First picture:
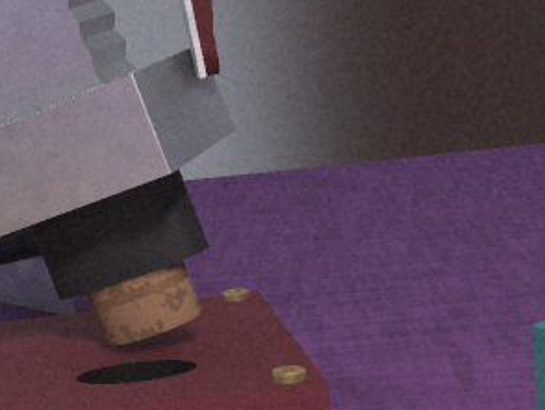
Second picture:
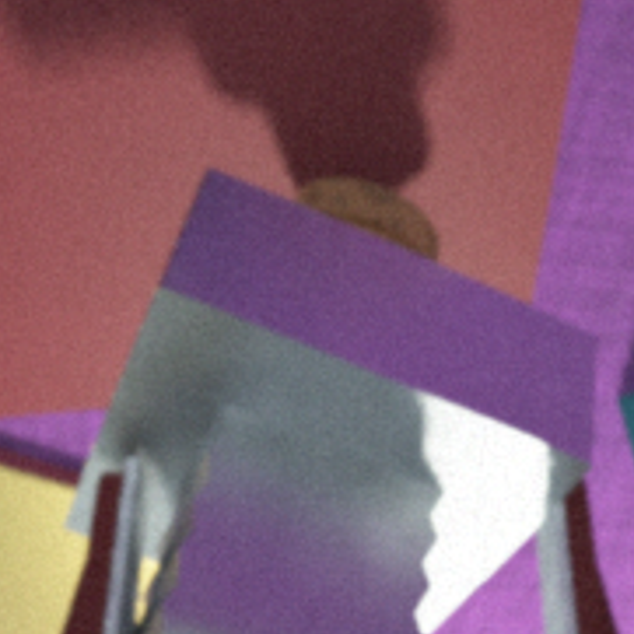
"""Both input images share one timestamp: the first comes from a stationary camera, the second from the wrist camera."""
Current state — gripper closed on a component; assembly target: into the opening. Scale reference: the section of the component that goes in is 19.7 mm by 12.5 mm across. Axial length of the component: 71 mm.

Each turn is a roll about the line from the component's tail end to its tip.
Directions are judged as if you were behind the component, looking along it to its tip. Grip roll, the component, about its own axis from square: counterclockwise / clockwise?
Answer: clockwise
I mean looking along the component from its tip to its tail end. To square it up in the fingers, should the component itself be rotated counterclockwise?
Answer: no
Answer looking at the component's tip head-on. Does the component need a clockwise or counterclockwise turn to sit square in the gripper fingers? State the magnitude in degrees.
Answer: clockwise, 22 degrees
